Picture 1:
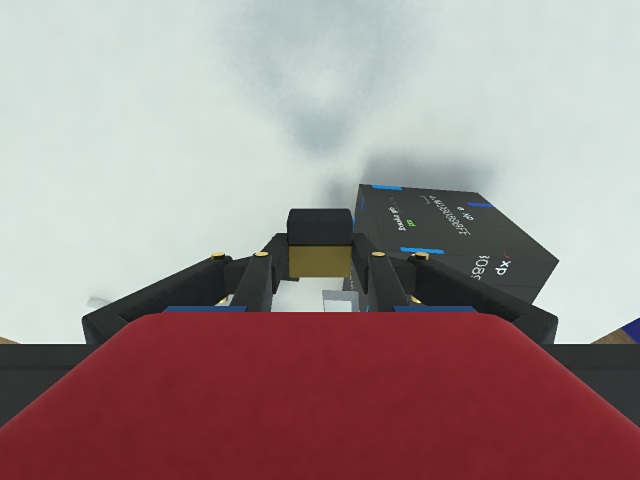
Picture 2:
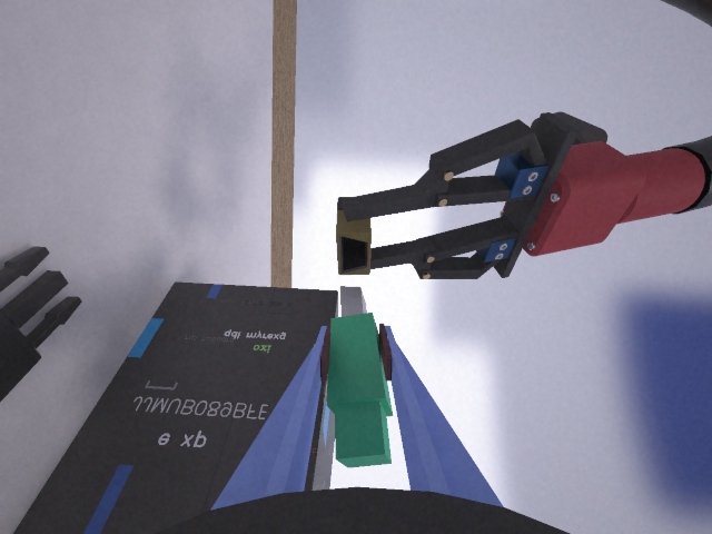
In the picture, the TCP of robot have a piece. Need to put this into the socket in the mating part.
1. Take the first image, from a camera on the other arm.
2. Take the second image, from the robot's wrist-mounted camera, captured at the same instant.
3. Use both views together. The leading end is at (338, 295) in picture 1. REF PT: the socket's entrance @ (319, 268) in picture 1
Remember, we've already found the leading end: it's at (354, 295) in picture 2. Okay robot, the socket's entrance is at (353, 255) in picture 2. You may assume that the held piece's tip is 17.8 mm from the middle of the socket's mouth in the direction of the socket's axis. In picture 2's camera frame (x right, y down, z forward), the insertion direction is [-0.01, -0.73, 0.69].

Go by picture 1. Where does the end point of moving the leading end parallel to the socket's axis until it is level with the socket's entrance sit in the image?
(339, 268)
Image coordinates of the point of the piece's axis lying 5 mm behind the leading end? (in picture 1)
(339, 302)
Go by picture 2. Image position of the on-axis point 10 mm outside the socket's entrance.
(354, 270)
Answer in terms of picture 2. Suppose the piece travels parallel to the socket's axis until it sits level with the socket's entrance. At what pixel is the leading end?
(354, 269)
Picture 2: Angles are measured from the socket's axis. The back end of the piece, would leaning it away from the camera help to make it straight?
No
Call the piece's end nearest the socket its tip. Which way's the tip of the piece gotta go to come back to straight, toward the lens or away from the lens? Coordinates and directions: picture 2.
Away
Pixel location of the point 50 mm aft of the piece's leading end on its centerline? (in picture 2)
(361, 399)
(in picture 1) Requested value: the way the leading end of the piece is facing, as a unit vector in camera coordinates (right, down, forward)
[-0.09, -0.90, -0.43]
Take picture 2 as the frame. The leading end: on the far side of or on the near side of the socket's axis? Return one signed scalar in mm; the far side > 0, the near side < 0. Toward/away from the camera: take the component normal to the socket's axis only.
+10
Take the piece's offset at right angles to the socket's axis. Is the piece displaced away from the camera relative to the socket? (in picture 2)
Yes
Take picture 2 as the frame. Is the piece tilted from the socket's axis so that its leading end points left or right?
Left
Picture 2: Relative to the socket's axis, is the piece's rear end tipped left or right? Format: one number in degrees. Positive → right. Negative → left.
+3
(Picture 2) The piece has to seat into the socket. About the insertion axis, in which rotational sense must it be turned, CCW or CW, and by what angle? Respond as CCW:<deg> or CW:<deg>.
CW:11
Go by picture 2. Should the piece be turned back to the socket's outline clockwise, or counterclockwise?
clockwise
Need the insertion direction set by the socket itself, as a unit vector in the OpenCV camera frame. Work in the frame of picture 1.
[0.00, -0.88, -0.47]
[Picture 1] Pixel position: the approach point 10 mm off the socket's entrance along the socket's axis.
(319, 283)
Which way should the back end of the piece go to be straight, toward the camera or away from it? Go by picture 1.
Away from the camera, by 3°.
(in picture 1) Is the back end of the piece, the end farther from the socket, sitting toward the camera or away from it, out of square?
Toward the camera
